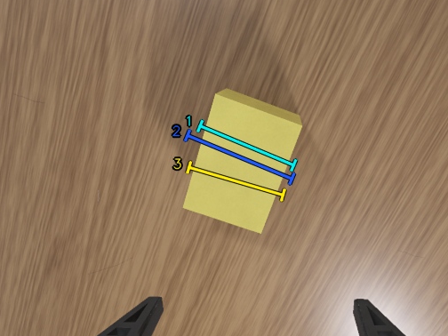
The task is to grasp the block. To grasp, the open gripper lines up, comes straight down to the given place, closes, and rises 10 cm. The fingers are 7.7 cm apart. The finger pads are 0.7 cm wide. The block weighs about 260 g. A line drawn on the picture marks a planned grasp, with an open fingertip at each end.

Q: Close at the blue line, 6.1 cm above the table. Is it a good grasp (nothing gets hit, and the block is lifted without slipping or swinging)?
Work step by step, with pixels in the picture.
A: Open fingertips: (187, 135) and (291, 178)
Way in: clear.
Between the pads: nothing. They close 0.9 cm short of it.
Answer: No.
